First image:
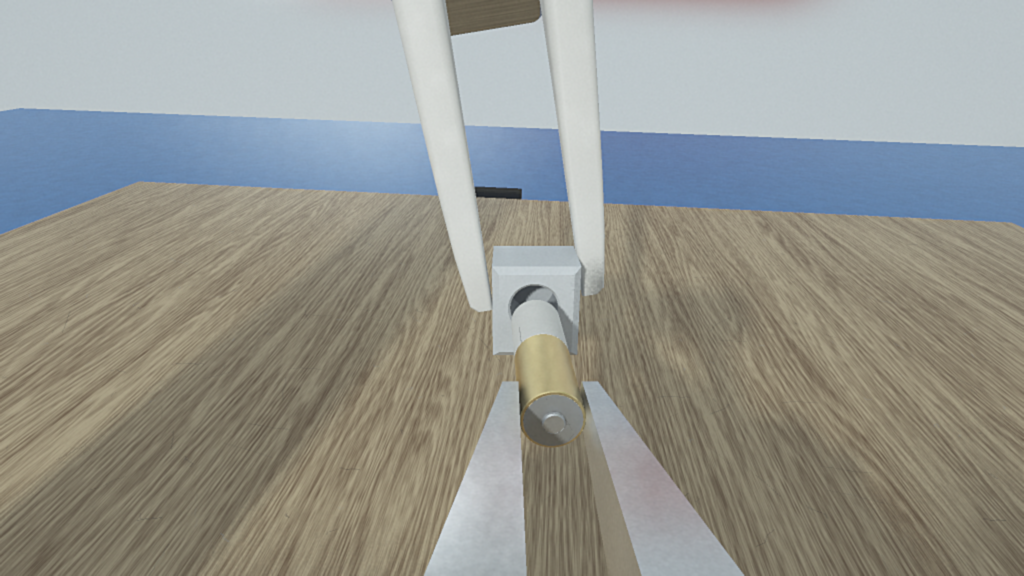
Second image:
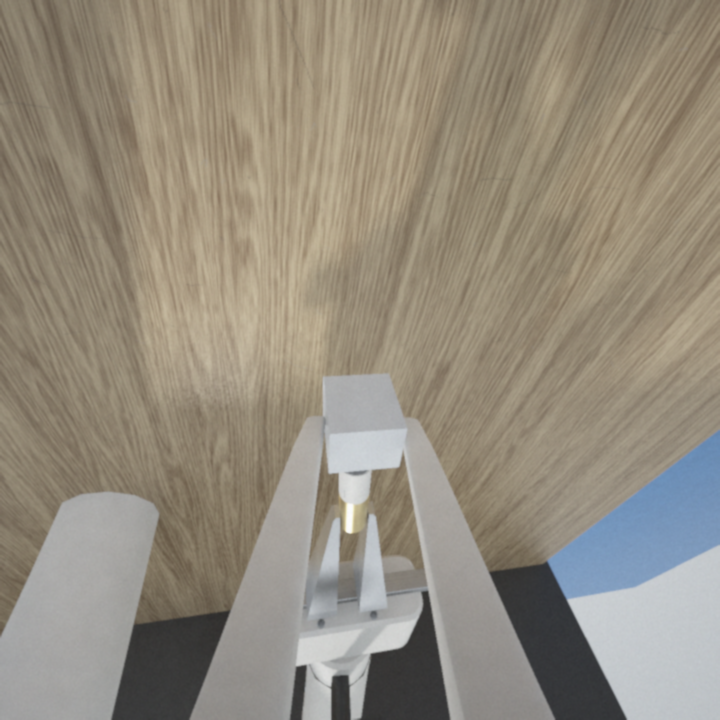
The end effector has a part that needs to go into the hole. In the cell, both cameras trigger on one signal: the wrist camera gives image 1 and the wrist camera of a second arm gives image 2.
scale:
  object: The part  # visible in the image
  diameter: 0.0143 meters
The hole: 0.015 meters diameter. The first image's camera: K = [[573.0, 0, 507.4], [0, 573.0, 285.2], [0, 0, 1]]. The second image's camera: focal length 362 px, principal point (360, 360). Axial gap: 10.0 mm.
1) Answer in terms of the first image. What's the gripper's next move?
It's lined up and straight, so push it straight in.

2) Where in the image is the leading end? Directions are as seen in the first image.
(535, 321)

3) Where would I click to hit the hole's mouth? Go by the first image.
(534, 308)

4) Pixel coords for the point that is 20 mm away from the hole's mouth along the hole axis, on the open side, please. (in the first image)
(537, 336)

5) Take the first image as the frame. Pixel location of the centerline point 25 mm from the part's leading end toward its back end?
(542, 363)

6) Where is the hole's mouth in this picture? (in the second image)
(357, 446)

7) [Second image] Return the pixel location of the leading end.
(355, 461)

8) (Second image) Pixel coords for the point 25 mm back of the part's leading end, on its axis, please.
(354, 493)

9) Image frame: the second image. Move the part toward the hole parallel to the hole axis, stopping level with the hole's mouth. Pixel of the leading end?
(357, 446)

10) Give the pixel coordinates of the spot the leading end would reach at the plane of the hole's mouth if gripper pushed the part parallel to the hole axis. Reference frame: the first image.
(533, 308)
